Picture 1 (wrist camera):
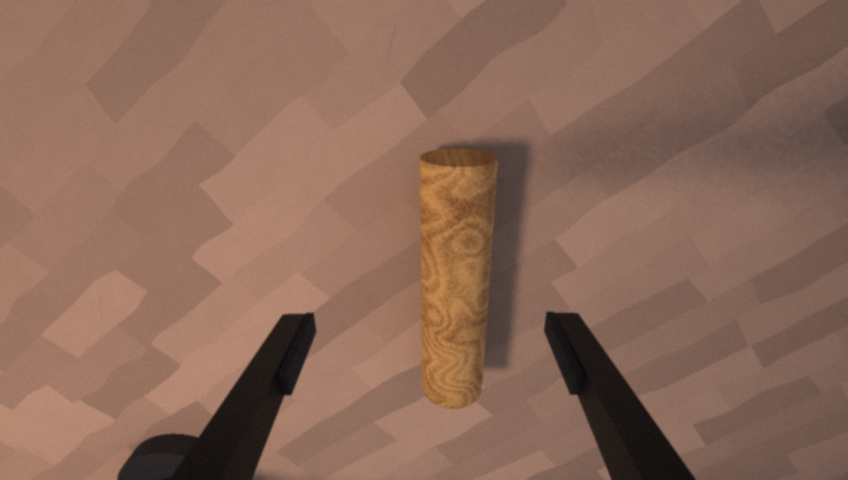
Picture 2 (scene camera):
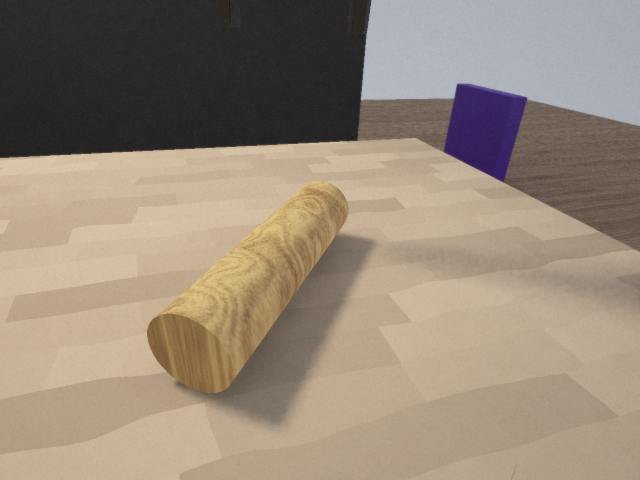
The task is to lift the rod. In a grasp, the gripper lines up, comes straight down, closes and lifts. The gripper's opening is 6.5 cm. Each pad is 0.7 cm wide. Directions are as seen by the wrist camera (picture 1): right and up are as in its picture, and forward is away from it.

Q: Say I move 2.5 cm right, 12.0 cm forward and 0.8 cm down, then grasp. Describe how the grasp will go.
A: It's held firmly, and lifts cleanly.

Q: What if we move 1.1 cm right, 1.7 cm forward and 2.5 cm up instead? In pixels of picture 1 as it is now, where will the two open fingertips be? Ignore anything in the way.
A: (361, 235) and (562, 234)

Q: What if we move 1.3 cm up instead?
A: (315, 274) and (544, 273)
